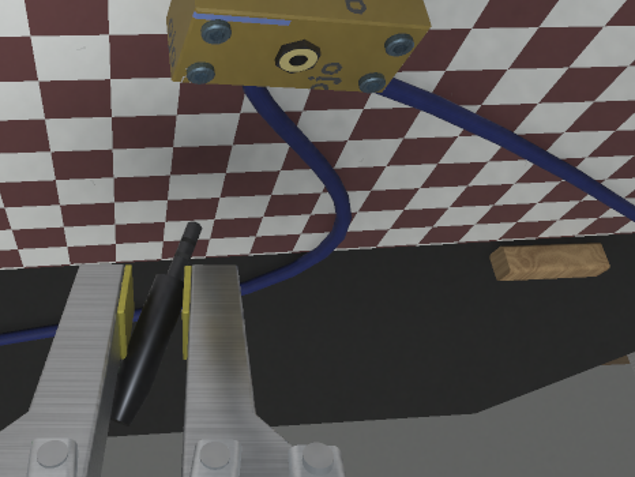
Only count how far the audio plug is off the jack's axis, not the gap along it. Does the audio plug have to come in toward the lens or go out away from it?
in

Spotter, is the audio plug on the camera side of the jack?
No

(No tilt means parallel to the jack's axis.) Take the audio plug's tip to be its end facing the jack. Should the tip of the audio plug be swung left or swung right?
It should be swung left.

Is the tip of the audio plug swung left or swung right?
It's swung right.

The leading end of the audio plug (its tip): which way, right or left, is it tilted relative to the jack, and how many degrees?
Right, 25.2°

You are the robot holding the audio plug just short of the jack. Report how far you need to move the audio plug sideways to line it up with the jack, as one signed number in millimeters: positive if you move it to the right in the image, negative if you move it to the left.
+27.5 mm

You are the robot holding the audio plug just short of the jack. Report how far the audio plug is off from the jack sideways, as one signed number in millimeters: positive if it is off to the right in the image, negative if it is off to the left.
-27.5 mm

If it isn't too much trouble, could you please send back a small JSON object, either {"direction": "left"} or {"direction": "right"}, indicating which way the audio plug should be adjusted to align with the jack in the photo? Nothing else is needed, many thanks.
{"direction": "right"}
